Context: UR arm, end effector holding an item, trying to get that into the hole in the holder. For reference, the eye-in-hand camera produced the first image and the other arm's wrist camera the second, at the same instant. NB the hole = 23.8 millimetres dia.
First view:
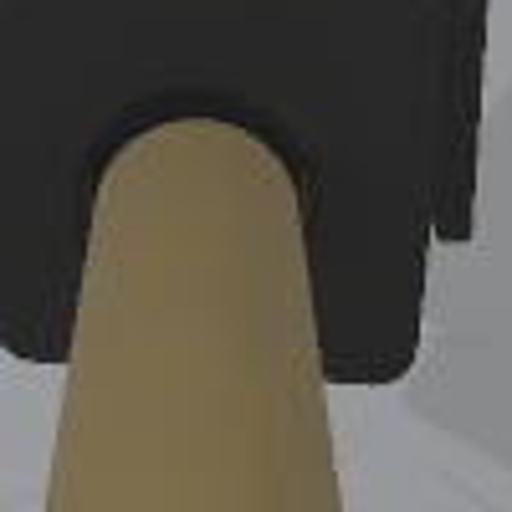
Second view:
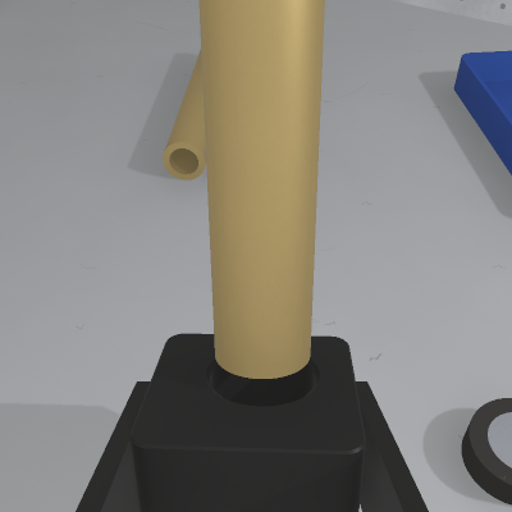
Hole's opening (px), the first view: (196, 206)
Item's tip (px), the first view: (196, 219)
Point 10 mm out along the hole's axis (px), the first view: (196, 232)
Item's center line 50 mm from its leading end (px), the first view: (194, 380)
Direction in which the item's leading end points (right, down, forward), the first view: [0.00, -0.30, 0.95]
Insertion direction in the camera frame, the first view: [0.00, -0.30, 0.95]
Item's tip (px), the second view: (262, 353)
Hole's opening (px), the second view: (262, 373)
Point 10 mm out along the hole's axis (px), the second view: (262, 333)
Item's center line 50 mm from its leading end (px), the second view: (262, 114)
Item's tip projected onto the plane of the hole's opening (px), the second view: (262, 373)
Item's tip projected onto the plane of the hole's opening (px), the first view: (196, 206)
